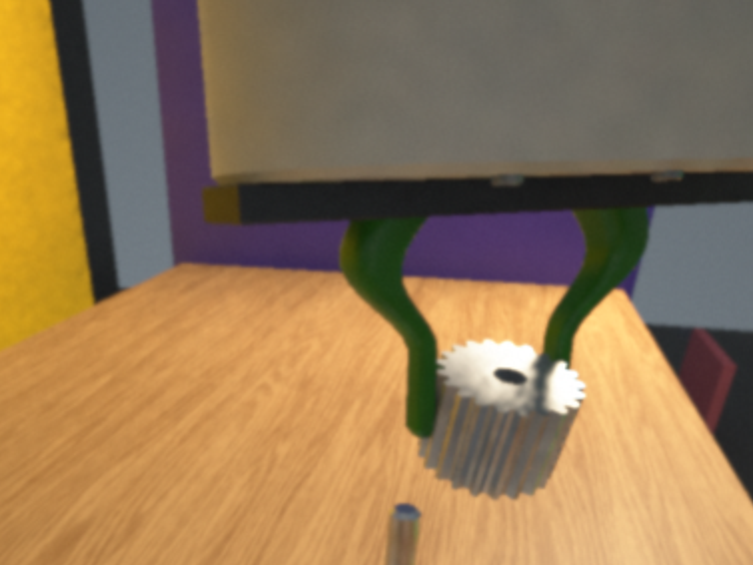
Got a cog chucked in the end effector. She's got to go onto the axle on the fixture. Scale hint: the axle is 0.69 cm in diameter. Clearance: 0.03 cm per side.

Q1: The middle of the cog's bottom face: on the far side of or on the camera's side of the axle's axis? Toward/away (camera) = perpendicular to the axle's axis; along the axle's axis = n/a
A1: Far side

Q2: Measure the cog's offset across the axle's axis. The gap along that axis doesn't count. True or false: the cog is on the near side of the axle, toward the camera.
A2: False

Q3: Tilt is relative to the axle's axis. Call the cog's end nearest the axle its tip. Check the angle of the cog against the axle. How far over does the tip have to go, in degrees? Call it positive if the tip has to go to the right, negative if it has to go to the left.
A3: +6.8°

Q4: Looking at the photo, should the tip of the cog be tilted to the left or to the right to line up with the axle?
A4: To the right.

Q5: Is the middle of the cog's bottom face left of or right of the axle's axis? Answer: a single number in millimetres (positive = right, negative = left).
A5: 15

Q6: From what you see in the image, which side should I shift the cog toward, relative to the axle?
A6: The left

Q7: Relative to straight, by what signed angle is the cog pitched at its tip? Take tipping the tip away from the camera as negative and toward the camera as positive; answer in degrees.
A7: -9.8°

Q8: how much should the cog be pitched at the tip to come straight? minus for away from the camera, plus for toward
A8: +9.8°
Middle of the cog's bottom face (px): (483, 457)
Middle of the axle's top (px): (405, 508)
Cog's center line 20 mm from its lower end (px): (508, 380)
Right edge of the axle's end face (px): (416, 509)
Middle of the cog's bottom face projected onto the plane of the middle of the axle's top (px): (481, 471)
